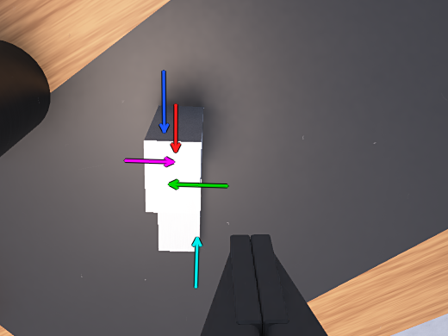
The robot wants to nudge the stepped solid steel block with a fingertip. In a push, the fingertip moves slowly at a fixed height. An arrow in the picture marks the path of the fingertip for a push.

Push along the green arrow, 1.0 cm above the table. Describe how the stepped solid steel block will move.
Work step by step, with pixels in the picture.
The push goes from (226, 186) to (170, 184).
In the picture, it goes mostly left.
The center of mass is at (177, 169). Projected to the push's height, it's at (179, 158).
The push's line passes below the center of mass.
Pushing left, below the center of mass, turns it clockwise.
Answer: It slides, and turns clockwise by about 30° (seen from above).
